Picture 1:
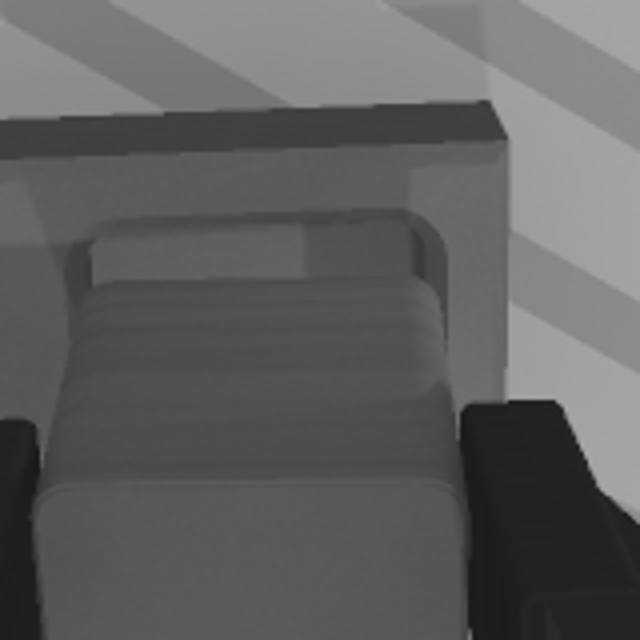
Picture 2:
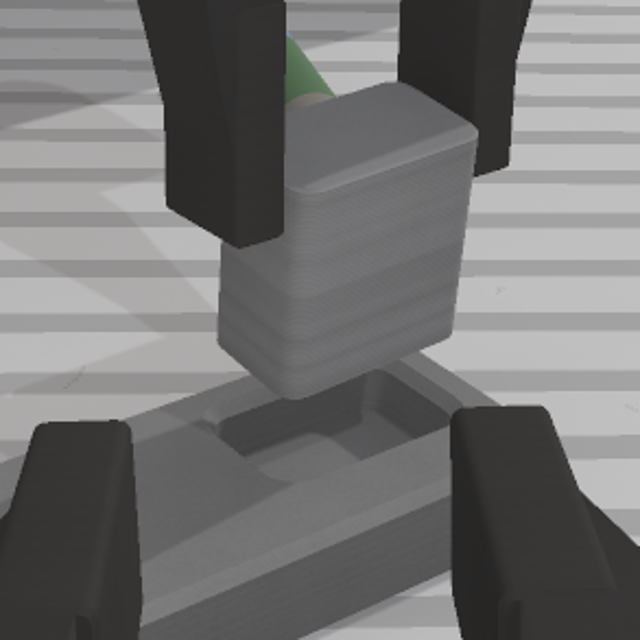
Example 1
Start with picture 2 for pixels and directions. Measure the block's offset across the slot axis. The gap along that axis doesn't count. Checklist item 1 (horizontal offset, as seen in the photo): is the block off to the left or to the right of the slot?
Left
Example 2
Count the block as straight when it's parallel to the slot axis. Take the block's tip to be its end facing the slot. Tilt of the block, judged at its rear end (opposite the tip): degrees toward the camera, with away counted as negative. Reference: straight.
5°
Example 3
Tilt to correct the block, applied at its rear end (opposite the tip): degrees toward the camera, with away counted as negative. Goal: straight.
-5°
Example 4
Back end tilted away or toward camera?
toward
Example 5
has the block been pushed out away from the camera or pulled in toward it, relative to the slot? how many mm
pushed out away from the camera, 1 mm
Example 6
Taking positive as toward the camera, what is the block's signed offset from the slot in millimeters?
-1 mm
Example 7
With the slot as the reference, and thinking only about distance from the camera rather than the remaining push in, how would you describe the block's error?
Further from the camera than the target
